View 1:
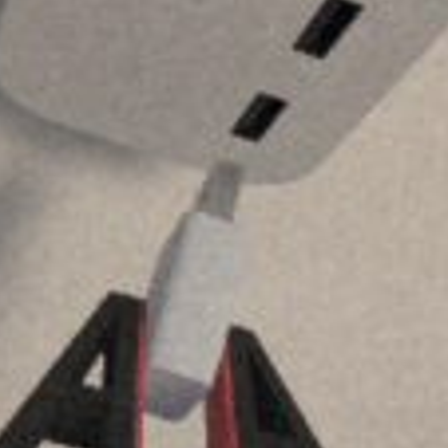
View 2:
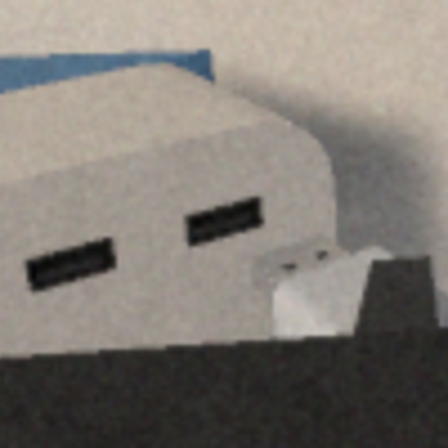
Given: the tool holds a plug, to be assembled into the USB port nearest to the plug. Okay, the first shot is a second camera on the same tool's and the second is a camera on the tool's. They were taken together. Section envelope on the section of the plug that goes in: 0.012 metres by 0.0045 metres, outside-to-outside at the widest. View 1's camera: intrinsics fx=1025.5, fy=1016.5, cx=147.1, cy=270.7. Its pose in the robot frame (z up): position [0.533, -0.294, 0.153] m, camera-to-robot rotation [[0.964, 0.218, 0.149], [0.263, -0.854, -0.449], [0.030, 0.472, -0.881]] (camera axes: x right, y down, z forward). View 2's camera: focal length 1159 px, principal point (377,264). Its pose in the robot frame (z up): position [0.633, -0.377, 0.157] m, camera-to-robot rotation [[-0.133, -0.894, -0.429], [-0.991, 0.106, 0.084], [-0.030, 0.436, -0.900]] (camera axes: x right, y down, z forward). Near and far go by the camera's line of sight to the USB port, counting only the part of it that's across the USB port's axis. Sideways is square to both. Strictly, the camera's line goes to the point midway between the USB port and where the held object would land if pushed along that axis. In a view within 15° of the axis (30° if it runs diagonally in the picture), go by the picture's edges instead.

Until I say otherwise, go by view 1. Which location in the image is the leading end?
(220,181)
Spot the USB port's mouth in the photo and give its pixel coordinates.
(258,118)
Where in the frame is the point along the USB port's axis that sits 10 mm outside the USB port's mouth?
(249,169)
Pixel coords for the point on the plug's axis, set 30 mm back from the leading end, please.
(174,349)
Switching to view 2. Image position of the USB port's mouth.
(225,221)
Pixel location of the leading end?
(286,258)
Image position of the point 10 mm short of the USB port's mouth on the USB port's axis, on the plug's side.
(257,243)
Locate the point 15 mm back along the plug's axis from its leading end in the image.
(342,303)
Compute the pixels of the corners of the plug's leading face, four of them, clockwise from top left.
(248,258), (321,232), (323,258), (252,285)
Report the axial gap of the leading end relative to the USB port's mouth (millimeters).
11.1 mm
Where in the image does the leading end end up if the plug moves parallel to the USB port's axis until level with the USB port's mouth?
(250,233)
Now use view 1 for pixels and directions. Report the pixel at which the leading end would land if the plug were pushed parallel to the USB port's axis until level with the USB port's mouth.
(230,124)
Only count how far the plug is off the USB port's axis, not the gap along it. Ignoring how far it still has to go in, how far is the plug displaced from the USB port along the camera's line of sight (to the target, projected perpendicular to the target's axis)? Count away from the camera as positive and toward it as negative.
+2.9 mm
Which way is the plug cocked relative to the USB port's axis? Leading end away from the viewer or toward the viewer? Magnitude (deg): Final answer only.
Away, 1.4°
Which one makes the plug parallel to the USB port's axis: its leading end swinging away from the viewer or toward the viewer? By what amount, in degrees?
Toward, 1.4°
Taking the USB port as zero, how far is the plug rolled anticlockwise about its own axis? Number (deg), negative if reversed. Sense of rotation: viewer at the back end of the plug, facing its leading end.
3.6
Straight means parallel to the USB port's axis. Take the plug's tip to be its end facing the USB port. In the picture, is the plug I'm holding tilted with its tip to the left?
No
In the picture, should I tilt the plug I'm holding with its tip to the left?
Yes
